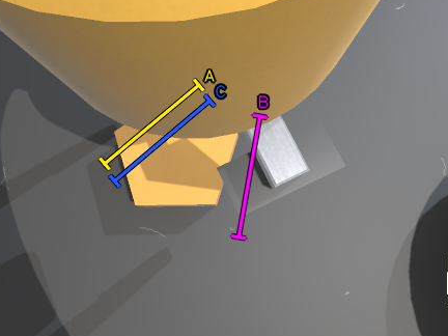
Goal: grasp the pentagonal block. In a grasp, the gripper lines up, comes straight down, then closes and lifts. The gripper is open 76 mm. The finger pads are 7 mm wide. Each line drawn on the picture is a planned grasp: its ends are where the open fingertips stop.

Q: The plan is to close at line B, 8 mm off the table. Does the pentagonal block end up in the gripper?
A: No
